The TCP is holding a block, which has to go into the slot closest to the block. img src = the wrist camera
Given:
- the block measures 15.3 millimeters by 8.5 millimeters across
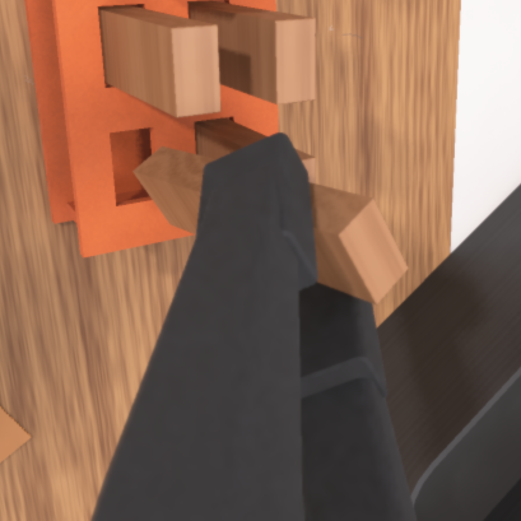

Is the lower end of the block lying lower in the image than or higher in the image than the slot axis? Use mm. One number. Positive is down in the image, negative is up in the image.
2

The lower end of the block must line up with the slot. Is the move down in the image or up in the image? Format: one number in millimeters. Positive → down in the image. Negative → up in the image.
-2

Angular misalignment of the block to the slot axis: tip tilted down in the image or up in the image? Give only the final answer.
Down

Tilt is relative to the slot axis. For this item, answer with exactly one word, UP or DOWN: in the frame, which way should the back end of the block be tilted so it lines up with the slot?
DOWN

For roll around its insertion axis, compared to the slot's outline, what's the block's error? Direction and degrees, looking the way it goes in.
Counterclockwise 29°

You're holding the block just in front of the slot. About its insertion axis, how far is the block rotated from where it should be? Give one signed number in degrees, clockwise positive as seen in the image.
-29°

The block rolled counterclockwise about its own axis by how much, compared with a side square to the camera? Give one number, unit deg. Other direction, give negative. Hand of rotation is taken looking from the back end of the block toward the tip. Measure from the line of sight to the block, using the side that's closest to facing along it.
-34

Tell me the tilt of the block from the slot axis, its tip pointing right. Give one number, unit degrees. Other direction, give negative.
-9

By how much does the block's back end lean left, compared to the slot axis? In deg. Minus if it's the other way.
-9

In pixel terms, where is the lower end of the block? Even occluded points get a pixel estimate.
(165, 185)

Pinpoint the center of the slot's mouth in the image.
(134, 166)

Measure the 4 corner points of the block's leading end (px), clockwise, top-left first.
(132, 171), (161, 145), (196, 199), (169, 224)

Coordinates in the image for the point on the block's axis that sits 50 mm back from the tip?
(317, 234)

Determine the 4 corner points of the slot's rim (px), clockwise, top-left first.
(109, 132), (153, 127), (158, 198), (116, 206)

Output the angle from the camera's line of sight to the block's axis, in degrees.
32 degrees

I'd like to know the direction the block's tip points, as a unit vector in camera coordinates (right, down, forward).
[-0.64, -0.19, 0.75]

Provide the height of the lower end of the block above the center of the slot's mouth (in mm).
11 mm

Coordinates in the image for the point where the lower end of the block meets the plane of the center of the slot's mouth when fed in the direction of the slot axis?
(146, 172)

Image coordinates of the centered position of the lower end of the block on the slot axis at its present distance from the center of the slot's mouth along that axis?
(153, 179)
